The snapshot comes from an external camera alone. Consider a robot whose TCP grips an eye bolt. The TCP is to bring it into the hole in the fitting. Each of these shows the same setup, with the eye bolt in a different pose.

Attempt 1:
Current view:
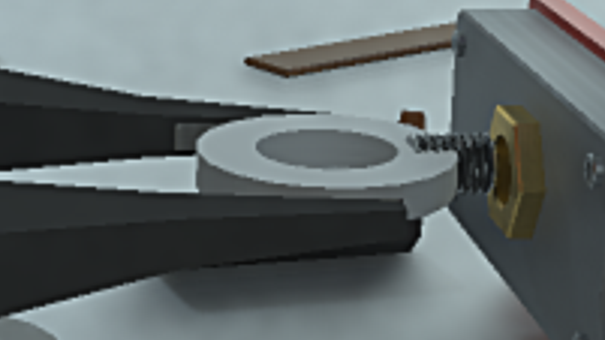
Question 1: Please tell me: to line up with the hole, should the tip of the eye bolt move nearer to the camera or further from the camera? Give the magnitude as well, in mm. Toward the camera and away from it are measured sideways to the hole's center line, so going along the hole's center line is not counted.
3 mm nearer
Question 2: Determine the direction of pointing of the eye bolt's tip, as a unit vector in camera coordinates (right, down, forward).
[0.97, -0.01, 0.23]

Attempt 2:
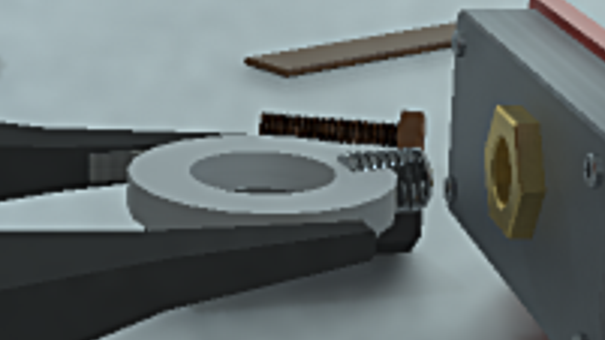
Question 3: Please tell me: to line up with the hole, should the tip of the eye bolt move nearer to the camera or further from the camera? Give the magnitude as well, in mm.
2 mm nearer
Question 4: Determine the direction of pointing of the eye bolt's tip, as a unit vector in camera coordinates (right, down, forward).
[0.92, -0.05, 0.39]

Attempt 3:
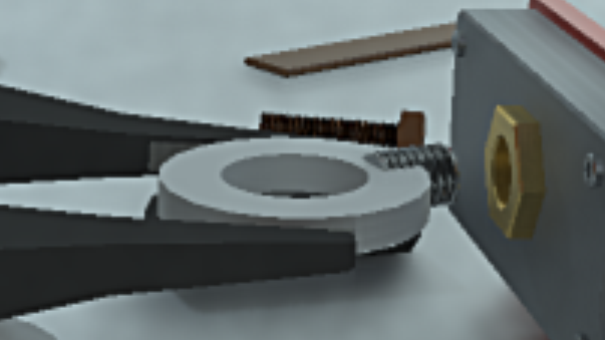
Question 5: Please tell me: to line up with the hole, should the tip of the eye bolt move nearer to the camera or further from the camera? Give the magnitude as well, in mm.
0 mm
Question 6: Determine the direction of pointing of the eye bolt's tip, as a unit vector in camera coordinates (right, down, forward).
[0.87, -0.09, 0.48]

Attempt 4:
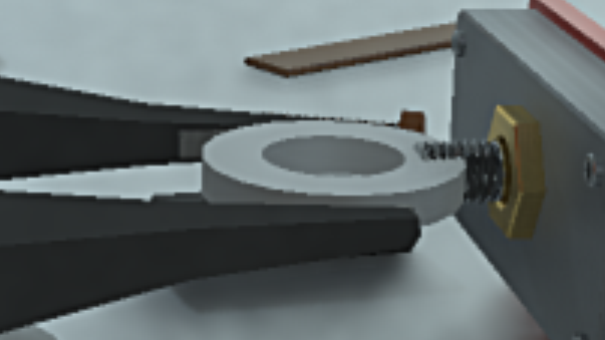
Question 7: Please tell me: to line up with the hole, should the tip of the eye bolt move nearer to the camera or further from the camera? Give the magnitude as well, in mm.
0 mm
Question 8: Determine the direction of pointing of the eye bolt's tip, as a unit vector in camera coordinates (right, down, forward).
[0.98, -0.01, 0.21]

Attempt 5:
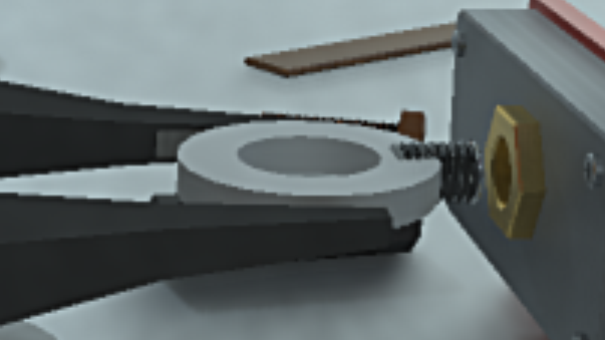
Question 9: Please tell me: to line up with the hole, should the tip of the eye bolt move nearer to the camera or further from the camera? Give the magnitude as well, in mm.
0 mm
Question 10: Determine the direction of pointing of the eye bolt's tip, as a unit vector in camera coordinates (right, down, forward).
[0.98, -0.01, 0.20]

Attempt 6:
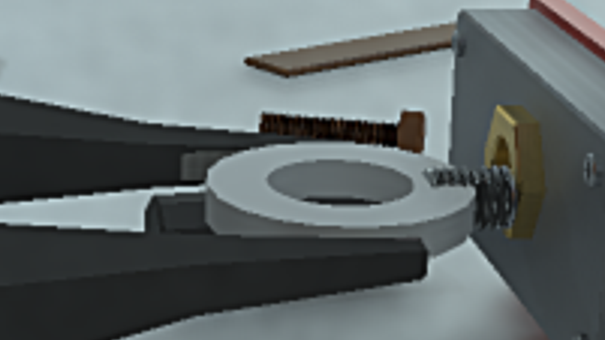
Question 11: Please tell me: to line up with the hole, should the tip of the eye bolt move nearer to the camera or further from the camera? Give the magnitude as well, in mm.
7 mm further
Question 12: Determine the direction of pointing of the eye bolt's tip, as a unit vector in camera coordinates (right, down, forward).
[0.98, -0.01, 0.20]

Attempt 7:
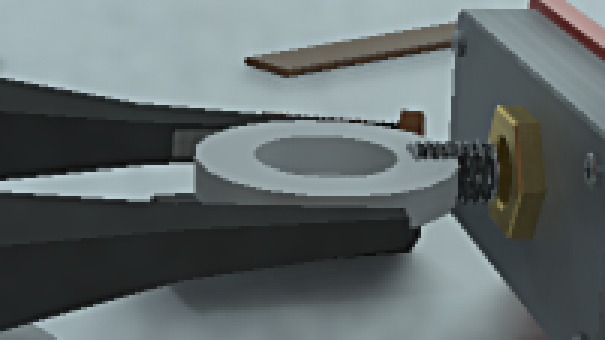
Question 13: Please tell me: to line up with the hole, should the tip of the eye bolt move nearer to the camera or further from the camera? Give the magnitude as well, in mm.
0 mm
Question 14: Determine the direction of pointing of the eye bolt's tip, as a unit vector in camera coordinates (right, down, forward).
[0.98, -0.01, 0.21]
